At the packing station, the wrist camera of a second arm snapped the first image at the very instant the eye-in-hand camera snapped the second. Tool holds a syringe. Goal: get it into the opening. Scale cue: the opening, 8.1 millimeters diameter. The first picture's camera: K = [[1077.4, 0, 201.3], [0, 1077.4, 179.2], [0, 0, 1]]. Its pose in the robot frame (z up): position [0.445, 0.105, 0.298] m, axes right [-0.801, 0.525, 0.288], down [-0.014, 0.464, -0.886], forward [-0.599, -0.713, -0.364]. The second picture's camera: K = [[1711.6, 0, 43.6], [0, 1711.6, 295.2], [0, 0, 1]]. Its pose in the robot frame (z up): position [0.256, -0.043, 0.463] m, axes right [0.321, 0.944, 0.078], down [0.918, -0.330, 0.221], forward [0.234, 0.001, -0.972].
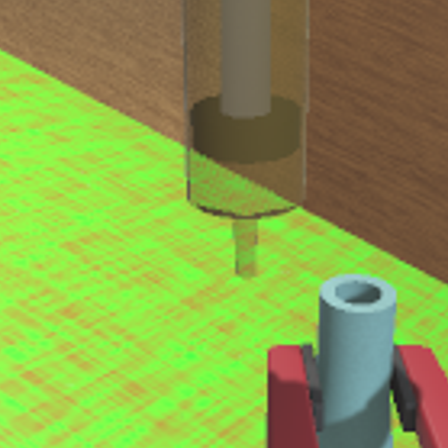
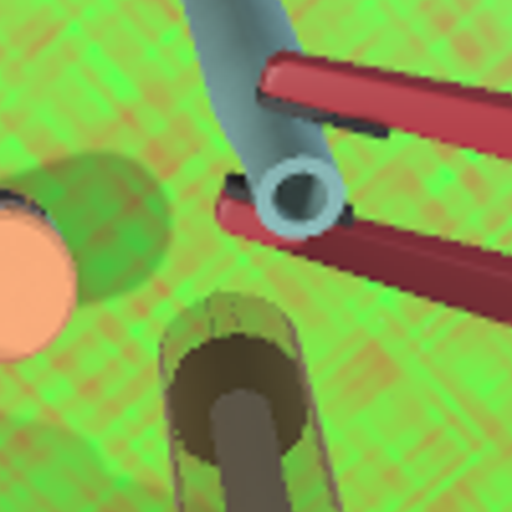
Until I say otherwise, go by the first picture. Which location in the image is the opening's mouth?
[358, 292]
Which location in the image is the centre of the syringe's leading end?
[245, 274]
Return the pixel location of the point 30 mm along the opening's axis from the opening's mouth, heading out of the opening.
[369, 128]
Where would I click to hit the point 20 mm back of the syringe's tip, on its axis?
[245, 169]
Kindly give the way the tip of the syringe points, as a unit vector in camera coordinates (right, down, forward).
[0.02, 0.92, 0.39]
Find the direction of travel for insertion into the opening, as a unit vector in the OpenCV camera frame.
[0.00, 0.91, 0.40]
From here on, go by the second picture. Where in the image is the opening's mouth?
[300, 198]
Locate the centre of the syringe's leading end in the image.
[219, 300]
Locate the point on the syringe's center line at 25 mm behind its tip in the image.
[236, 392]
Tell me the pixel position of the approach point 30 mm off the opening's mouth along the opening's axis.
[336, 300]
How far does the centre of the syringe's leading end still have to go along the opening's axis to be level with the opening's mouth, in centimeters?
0.02 cm
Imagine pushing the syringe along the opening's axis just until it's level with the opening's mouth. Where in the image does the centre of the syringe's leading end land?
[218, 299]
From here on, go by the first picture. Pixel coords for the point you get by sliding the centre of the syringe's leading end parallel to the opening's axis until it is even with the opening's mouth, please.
[245, 275]
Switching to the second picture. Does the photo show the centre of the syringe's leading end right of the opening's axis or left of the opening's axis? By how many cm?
1.56 cm left
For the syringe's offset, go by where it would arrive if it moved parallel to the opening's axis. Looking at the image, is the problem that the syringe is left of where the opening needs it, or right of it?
It's left of it.
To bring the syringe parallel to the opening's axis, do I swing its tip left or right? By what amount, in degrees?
1° left
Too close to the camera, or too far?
Too far.
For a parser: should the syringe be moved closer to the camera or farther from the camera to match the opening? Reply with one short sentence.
It should be moved closer to the camera.
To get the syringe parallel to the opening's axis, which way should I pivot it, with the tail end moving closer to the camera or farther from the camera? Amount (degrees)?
0°
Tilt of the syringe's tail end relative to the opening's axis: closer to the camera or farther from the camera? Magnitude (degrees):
0°
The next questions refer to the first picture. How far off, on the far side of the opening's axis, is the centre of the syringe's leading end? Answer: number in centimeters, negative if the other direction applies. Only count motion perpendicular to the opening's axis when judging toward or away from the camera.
0.42
